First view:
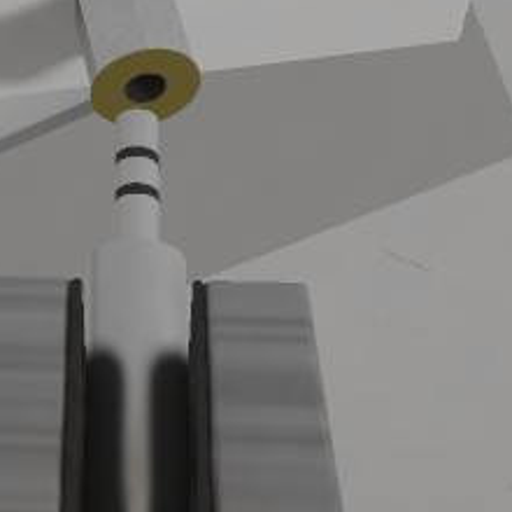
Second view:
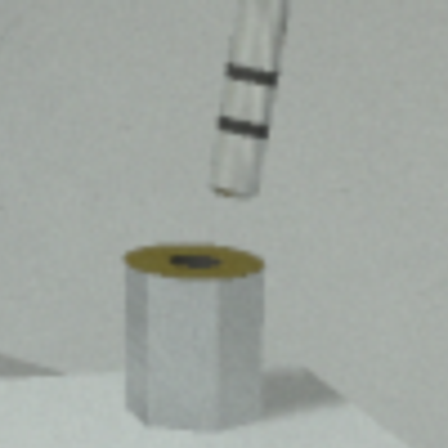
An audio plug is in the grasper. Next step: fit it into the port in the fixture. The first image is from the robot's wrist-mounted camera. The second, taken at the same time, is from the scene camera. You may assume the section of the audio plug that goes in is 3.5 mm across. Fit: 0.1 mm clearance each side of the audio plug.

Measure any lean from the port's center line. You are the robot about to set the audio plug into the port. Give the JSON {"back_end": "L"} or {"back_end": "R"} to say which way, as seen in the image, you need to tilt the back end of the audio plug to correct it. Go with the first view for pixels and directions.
{"back_end": "R"}

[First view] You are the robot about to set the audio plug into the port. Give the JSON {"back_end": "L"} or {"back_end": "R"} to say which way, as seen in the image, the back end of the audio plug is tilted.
{"back_end": "L"}

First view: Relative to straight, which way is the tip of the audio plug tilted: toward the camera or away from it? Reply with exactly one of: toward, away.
toward

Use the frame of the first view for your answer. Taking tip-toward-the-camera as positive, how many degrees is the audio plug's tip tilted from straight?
3 degrees

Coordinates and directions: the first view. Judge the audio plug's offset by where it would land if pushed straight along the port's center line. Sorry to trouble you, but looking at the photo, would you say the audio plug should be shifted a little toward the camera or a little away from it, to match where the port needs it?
away

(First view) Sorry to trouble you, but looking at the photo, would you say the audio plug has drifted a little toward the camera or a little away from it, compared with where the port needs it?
toward

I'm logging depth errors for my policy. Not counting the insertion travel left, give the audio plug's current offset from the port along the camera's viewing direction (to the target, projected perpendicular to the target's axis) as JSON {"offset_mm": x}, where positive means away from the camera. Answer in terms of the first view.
{"offset_mm": -2.6}

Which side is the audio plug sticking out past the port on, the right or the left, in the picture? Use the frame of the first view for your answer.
left
